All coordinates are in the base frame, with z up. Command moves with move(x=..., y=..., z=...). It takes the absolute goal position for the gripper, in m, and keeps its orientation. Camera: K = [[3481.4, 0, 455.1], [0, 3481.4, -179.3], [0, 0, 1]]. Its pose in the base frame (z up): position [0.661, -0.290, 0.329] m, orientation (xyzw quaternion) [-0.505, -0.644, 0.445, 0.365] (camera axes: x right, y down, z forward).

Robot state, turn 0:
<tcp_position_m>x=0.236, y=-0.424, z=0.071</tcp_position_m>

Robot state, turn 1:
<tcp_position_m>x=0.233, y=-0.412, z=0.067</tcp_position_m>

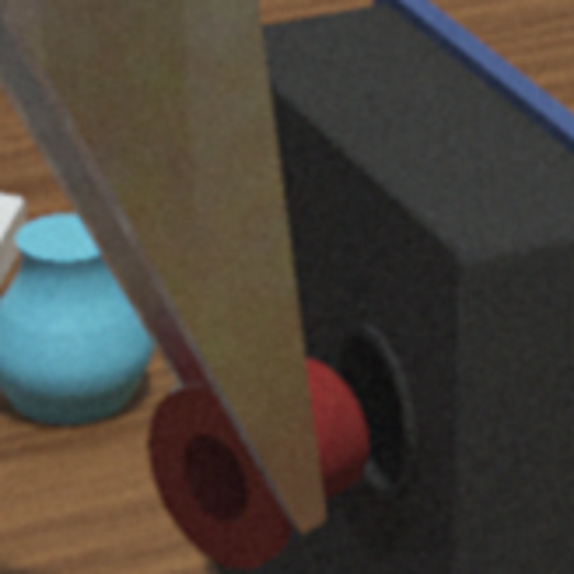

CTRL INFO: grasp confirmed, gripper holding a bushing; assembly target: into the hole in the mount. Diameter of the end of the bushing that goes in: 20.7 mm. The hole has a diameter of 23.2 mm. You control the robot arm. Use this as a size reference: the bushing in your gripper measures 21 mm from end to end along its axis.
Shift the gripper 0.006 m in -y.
move(x=0.233, y=-0.418, z=0.067)

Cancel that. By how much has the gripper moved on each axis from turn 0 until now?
x=-0.003, y=0.012, z=-0.004
